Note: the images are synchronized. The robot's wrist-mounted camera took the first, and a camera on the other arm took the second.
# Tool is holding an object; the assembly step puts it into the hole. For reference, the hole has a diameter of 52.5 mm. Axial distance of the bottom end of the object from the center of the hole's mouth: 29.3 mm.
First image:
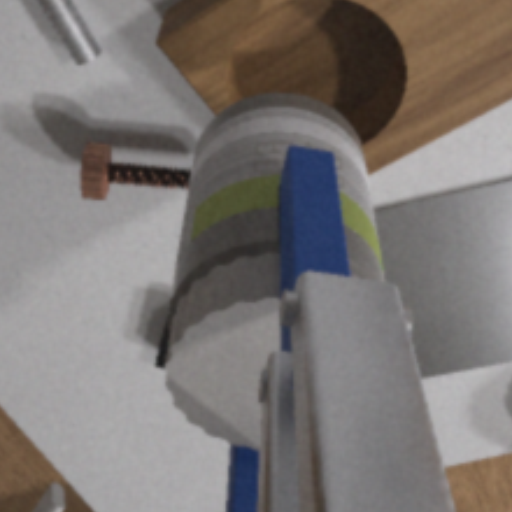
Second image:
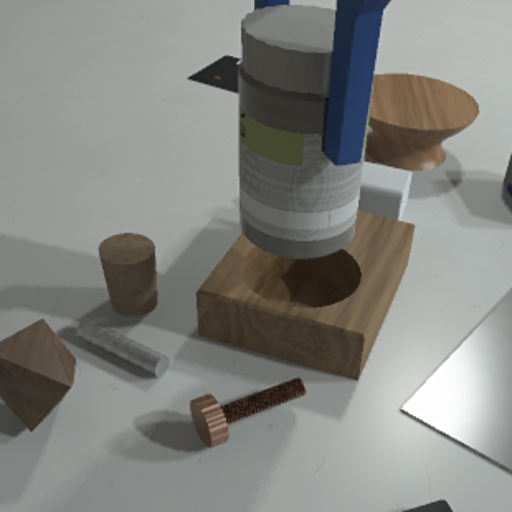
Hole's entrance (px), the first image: (316, 81)
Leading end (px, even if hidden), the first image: (278, 163)
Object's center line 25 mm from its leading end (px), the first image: (278, 221)
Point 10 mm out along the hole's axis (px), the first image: (317, 98)
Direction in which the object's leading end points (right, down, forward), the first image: [0.00, -0.58, 0.82]
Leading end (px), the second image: (297, 228)
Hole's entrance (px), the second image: (301, 270)
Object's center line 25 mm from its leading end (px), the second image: (300, 169)
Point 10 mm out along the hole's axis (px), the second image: (302, 250)
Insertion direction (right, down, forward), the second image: [-0.09, 0.70, 0.71]
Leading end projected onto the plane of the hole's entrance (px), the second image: (293, 289)
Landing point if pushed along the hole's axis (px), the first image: (279, 109)
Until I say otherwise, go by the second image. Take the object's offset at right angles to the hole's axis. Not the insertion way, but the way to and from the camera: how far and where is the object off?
14 mm too close to the camera
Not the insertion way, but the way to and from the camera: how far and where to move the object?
14 mm farther from the camera
